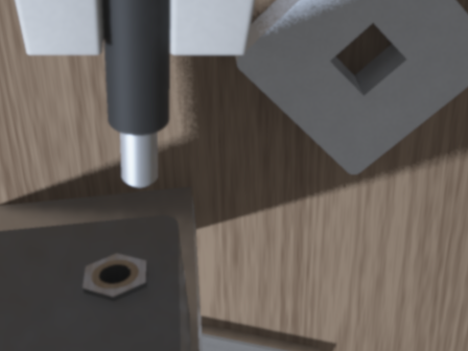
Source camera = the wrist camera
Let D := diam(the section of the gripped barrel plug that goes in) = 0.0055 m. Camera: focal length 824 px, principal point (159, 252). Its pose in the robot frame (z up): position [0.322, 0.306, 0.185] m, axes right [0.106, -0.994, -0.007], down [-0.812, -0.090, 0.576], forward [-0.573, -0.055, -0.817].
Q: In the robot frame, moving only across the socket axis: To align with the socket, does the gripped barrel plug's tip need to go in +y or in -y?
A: +y
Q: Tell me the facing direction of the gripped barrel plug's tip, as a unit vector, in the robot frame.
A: [-0.99, -0.10, -0.12]
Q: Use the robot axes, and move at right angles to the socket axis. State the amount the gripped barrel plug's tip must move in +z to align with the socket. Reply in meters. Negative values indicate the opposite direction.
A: -0.0078
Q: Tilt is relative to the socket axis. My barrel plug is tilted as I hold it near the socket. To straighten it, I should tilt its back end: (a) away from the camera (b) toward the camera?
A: a
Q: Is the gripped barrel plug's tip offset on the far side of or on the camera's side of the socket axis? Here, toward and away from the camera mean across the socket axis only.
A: camera's side
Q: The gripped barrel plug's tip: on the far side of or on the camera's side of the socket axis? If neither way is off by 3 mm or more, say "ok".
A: camera's side
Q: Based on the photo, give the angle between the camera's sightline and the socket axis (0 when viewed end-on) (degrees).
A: 54°
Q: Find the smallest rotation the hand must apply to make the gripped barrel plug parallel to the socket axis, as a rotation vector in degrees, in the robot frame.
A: [-1, 6, 7]
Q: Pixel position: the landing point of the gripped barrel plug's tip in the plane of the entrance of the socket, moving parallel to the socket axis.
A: (157, 297)
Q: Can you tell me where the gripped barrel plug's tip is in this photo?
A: (139, 179)
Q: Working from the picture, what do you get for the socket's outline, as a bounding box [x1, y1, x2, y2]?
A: [98, 264, 131, 284]
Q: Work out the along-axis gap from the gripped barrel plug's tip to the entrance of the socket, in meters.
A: 0.0231 m
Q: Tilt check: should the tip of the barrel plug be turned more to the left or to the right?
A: right
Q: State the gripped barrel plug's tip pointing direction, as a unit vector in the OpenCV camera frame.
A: [0.00, 0.75, 0.67]
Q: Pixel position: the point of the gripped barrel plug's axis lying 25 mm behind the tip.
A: (136, 28)
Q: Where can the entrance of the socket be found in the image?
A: (115, 274)
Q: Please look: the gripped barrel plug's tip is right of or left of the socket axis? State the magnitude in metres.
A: right, 0.0066 m
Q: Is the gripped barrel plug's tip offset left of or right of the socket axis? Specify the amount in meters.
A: right, 0.0066 m
